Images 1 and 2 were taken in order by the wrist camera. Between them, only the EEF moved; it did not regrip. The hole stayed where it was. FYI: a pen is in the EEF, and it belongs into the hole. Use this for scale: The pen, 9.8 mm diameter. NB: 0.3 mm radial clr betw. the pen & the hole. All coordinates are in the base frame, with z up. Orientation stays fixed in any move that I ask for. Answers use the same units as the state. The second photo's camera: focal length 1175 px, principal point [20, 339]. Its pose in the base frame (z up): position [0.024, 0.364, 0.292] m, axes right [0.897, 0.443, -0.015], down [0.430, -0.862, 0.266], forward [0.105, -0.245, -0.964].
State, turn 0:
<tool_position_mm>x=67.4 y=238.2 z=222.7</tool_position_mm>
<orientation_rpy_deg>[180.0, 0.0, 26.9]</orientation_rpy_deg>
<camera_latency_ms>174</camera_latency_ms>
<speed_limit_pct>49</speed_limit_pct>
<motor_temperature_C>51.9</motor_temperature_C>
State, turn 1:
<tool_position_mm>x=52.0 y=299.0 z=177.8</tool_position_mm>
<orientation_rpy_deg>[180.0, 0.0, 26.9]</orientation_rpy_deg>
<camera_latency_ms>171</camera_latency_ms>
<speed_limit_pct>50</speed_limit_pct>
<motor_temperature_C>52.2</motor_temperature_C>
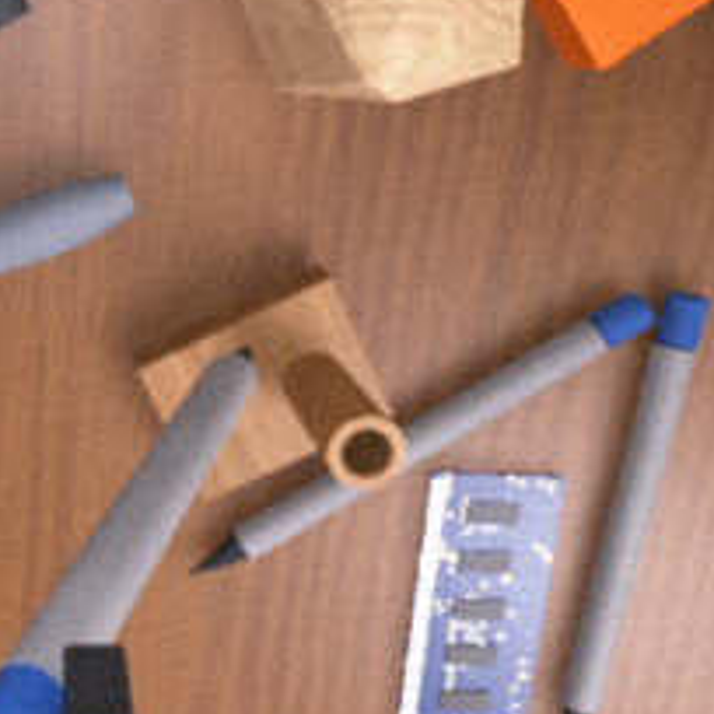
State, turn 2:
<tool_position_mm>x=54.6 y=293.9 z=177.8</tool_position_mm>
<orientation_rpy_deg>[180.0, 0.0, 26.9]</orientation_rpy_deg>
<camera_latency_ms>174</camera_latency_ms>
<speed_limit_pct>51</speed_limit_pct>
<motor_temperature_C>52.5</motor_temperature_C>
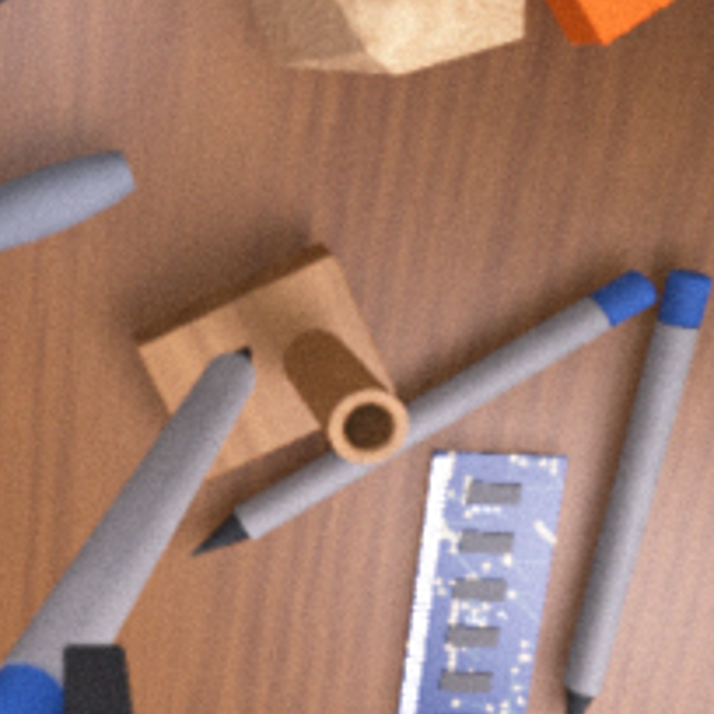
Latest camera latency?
174 ms

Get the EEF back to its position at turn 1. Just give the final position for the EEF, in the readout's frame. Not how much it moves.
x=52.0 y=299.0 z=177.8
